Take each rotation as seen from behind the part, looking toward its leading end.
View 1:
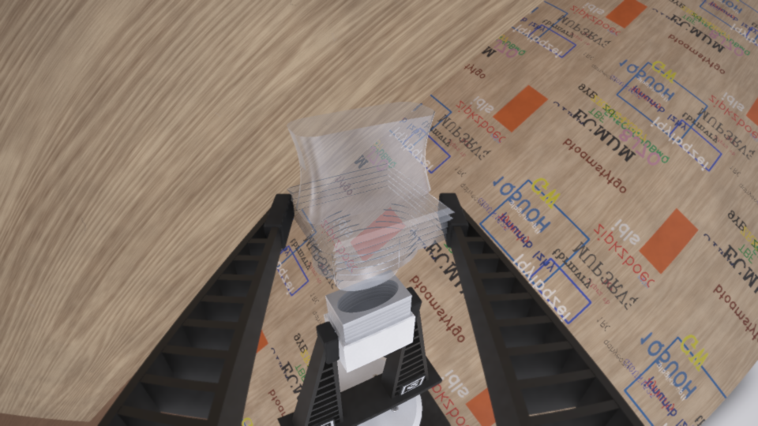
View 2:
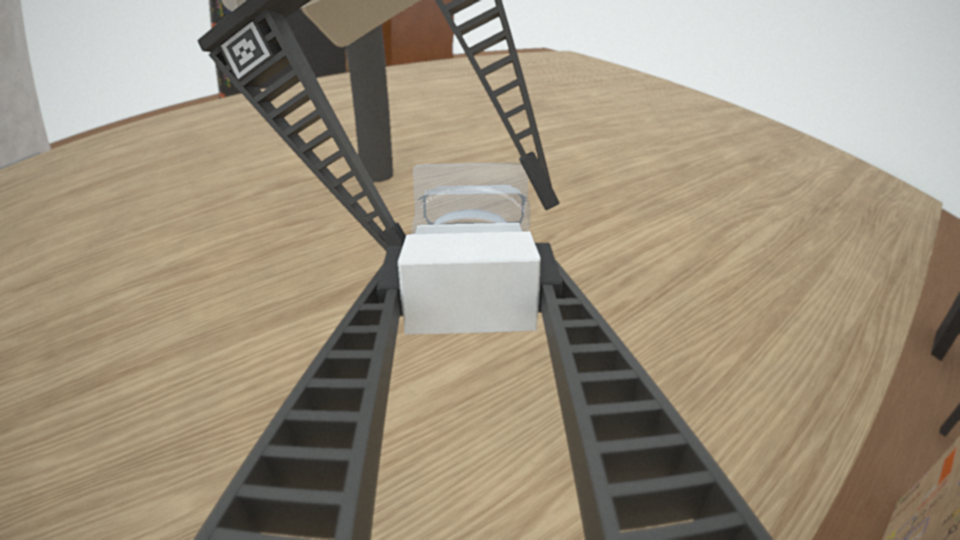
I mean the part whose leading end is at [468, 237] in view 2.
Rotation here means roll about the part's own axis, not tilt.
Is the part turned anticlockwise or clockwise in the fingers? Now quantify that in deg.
anticlockwise, 27 degrees
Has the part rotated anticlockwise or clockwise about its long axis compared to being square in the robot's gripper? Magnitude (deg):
anticlockwise, 27 degrees
